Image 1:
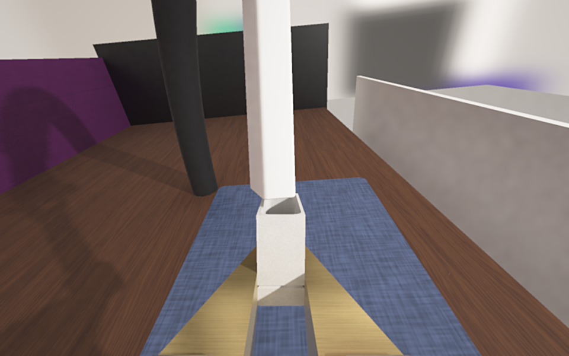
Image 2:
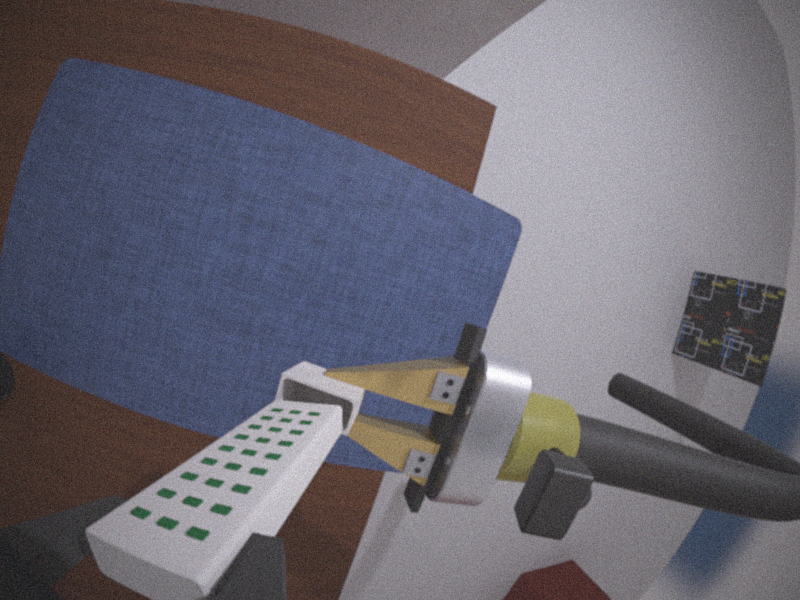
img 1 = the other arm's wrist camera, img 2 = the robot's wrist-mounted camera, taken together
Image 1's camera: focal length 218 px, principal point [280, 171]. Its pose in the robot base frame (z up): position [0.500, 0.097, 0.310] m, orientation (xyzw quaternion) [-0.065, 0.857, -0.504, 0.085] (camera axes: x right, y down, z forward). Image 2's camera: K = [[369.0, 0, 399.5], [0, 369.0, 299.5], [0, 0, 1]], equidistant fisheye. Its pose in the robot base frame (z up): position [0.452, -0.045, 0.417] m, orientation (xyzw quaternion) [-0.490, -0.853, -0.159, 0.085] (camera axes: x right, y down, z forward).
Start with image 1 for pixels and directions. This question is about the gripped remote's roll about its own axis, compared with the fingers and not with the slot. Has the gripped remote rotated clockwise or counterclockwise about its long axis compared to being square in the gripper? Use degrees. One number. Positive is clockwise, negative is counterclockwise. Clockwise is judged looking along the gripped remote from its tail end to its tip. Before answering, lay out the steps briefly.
Across its tip, its midline runs from [256, 193] to [283, 191]
Square in the fingers, that would run from [256, 193] to [283, 191]
So it's rolled about 0°
Answer: 0
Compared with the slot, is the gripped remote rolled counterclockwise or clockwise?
counterclockwise
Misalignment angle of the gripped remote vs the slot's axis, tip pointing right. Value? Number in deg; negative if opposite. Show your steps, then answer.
Tip at [270, 192]
50 mm back along its center line: [266, 92]
If it were straight, that would be at [269, 91]
The difference has a component of 3.3 px left
At about 2.03 px/mm, that's 3.3 / 2.03 = 1.6 mm
Its tail end leans asin(1.6 / 50) = 2° that way, so its tip points right
Answer: 2
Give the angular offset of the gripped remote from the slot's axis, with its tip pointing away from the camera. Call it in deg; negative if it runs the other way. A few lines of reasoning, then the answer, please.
If it were straight, the gripped remote would be seen about 78° from end-on
It's seen about 80° from end-on
Its tail end leans 80 - 78 = 2° away from the camera, so its tip points toward the camera
Answer: -2
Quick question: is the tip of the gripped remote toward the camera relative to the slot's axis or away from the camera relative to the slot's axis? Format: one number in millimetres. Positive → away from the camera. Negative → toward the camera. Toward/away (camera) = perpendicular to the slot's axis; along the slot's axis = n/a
1.0
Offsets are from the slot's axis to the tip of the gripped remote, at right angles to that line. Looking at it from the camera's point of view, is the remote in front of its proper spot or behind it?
behind
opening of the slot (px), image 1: [280, 202]
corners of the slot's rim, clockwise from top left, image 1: [266, 193], [295, 193], [301, 214], [259, 214]
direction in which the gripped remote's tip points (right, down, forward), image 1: [0.03, 1.00, 0.08]
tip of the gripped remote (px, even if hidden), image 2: [307, 416]
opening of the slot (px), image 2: [314, 404]
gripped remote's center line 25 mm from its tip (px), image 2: [290, 433]
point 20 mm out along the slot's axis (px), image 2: [303, 416]
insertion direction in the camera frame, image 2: [0.03, 0.00, 1.00]
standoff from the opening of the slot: 5.1 mm
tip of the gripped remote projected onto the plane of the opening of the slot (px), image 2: [309, 413]
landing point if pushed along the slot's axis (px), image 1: [270, 201]
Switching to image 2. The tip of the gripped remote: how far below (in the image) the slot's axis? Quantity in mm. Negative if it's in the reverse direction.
5.0
